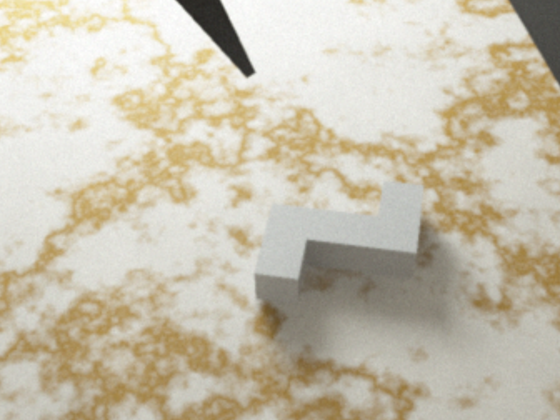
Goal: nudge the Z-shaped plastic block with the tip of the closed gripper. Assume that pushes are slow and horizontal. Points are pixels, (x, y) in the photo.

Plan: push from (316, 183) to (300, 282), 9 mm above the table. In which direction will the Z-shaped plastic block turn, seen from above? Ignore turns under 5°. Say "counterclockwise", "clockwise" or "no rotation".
counterclockwise

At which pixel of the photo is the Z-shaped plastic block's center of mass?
(341, 240)

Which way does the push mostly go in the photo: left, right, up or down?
down
